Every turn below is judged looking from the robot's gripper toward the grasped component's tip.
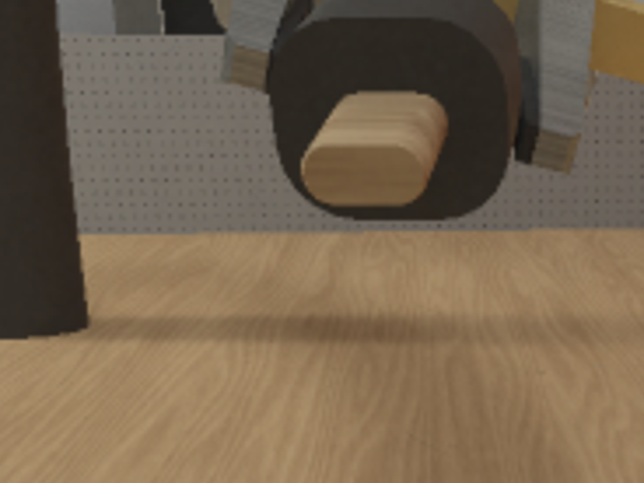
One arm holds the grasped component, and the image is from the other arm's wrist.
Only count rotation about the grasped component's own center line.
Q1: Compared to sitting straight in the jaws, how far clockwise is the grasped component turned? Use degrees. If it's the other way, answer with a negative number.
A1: +17
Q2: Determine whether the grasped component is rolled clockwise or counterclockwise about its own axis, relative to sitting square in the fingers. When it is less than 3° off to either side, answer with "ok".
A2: Clockwise
